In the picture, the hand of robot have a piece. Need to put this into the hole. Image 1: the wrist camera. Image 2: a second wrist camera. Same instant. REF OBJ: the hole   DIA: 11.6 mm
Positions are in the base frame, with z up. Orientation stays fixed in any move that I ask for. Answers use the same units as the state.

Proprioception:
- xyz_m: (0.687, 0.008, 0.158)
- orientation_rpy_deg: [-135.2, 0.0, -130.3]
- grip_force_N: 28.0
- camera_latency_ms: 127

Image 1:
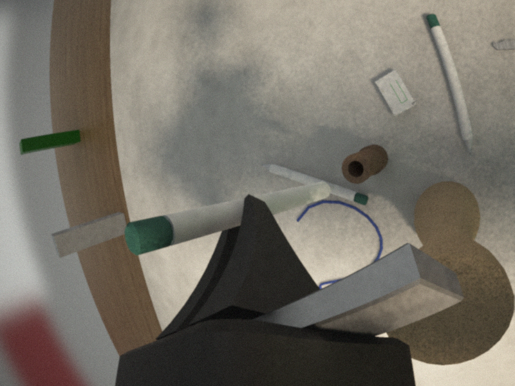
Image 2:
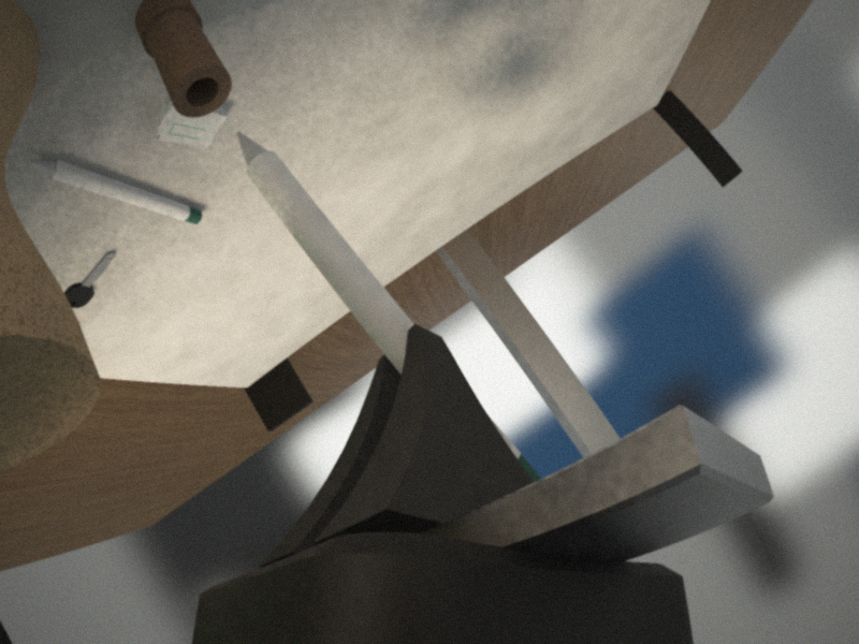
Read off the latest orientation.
[-135.2, 0.0, -130.3]
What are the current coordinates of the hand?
(0.687, 0.008, 0.158)
